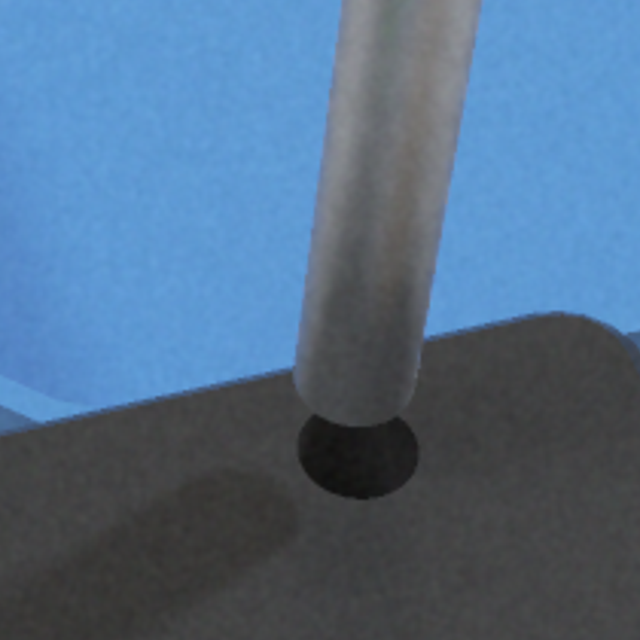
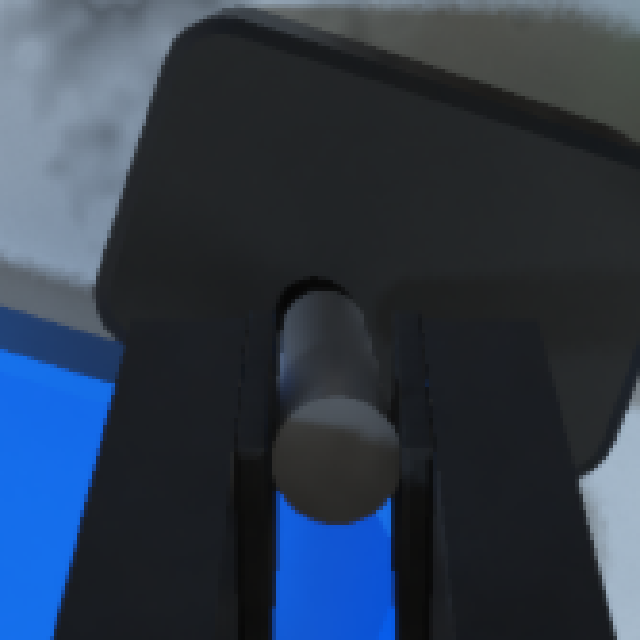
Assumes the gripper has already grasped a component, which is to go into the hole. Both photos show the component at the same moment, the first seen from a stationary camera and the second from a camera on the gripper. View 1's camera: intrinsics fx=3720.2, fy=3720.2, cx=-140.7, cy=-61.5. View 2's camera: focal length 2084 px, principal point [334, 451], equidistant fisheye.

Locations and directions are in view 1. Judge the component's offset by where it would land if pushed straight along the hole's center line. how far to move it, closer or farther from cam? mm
farther, 0.8 mm
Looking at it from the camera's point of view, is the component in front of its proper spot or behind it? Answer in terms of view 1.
front
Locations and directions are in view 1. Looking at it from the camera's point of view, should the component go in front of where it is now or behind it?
behind
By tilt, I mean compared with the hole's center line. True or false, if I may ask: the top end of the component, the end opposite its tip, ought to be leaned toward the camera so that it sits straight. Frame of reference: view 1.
False
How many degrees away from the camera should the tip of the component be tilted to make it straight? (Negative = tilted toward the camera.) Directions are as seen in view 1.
-4°
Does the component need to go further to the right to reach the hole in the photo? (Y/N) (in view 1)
Y
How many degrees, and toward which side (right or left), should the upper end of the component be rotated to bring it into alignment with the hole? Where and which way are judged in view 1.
2° to the left
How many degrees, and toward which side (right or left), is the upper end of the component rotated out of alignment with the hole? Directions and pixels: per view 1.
2° to the right
